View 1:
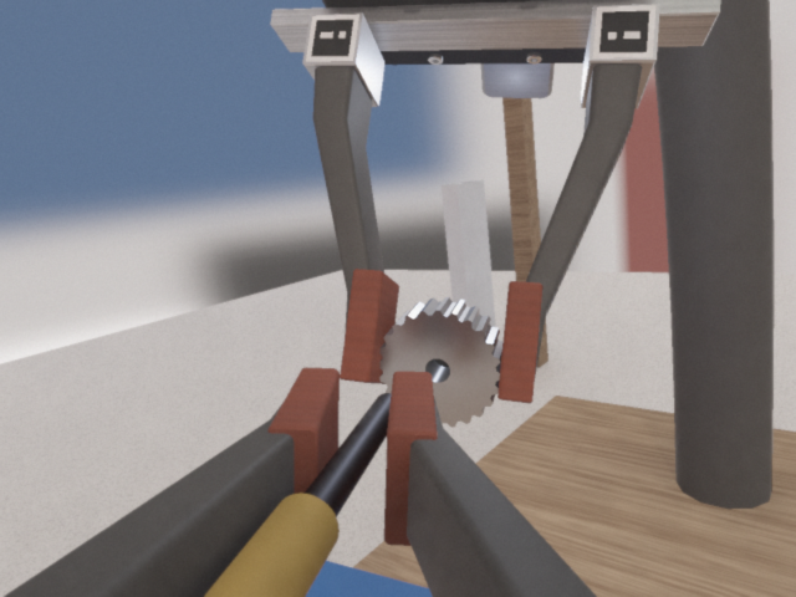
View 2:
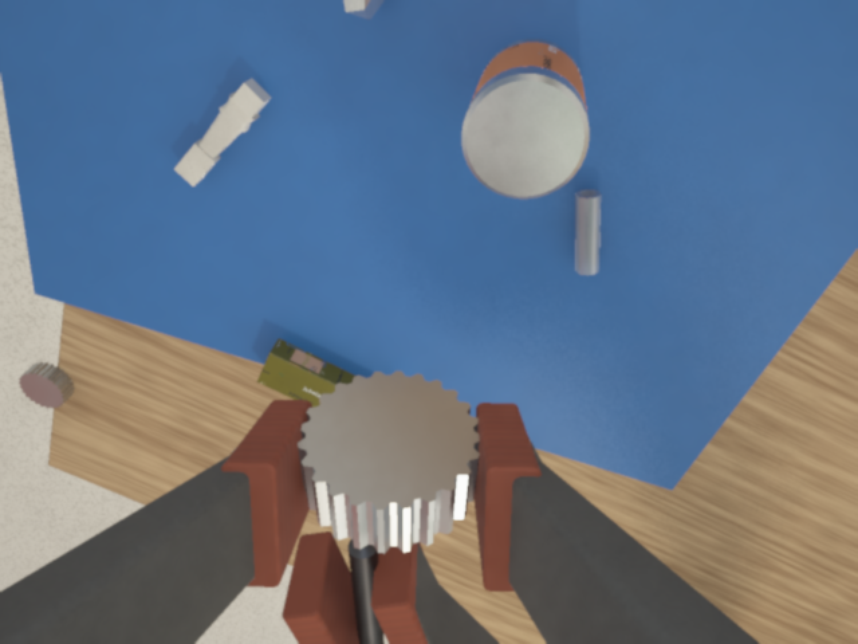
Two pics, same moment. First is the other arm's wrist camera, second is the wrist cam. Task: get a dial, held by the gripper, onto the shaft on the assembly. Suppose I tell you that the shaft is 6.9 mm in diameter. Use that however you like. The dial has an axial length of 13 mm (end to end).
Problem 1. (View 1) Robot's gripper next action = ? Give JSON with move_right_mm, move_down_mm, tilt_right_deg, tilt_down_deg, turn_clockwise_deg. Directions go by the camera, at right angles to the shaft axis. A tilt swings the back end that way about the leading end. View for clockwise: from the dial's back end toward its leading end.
{"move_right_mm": -7.5, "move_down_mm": 1.2, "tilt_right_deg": -2, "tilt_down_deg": 4, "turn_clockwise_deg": 0}
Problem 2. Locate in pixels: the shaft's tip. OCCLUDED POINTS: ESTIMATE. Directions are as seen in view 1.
[390, 403]
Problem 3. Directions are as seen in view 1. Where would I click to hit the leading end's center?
[437, 370]
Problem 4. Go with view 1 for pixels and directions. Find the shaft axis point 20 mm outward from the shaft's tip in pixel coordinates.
[408, 376]
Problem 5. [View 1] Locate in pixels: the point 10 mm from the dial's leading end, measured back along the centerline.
[444, 357]
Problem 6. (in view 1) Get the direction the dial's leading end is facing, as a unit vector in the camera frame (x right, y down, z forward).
[-0.28, 0.27, -0.92]
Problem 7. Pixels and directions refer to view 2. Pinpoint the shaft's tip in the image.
[362, 541]
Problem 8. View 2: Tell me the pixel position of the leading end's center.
[391, 475]
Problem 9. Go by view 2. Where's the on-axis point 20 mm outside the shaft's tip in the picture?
[357, 481]
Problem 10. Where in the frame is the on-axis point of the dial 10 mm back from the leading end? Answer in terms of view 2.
[390, 443]
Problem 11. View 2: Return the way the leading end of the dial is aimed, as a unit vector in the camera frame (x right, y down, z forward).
[-0.03, 0.79, 0.61]
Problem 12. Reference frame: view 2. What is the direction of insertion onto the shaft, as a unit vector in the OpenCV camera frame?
[0.00, 0.83, 0.55]
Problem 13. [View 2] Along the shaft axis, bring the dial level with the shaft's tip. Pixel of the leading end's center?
[394, 547]
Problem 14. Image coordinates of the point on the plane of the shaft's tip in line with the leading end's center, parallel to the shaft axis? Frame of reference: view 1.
[419, 402]
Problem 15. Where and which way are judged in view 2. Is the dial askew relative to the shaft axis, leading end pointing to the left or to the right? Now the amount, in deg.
left, 1°
